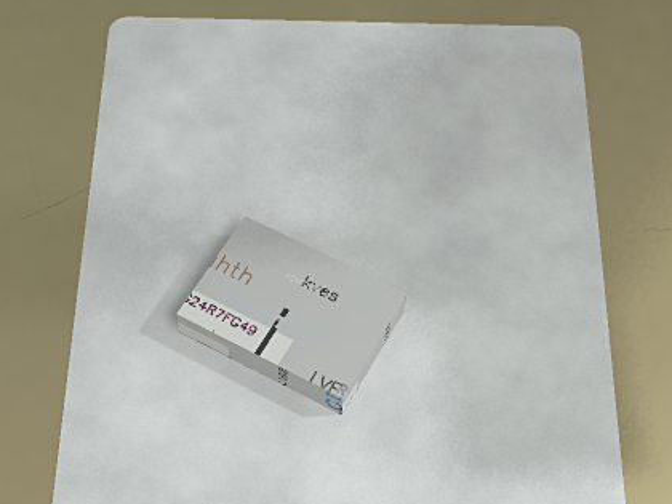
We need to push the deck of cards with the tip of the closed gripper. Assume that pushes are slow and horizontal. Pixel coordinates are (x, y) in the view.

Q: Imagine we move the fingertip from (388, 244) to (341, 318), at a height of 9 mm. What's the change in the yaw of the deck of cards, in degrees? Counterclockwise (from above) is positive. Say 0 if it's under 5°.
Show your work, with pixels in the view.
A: In the view, it goes mostly down.
The center of mass is at (292, 313).
The push's line passes right of the center of mass.
Pushing down, right of the center of mass, turns it clockwise.
Answer: -26
